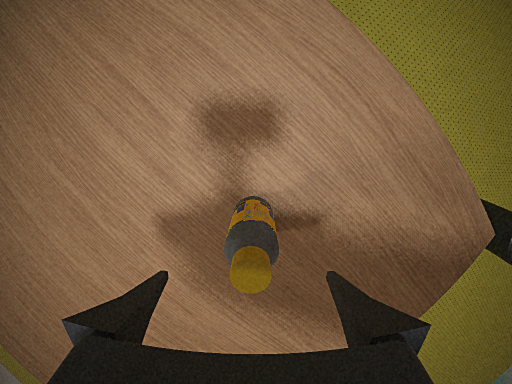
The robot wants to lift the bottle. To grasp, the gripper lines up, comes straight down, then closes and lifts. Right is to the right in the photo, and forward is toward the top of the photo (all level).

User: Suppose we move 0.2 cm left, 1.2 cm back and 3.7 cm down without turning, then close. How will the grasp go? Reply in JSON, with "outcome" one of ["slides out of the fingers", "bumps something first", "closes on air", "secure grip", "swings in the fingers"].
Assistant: {"outcome": "secure grip"}

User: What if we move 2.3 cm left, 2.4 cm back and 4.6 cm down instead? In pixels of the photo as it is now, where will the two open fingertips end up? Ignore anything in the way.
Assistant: (162, 267) and (281, 270)

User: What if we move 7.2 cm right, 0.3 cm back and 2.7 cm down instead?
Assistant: (281, 259) and (404, 251)

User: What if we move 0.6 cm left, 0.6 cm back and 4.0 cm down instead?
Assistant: (177, 253) and (305, 253)

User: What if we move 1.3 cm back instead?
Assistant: (171, 291) and (324, 292)

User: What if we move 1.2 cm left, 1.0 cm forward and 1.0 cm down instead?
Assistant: (153, 252) and (305, 253)

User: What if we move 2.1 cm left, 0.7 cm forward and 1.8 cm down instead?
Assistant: (146, 250) and (290, 252)

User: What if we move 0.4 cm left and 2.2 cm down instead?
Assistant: (172, 258) and (313, 258)

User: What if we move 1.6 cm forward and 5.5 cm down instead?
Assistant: (187, 219) and (311, 219)
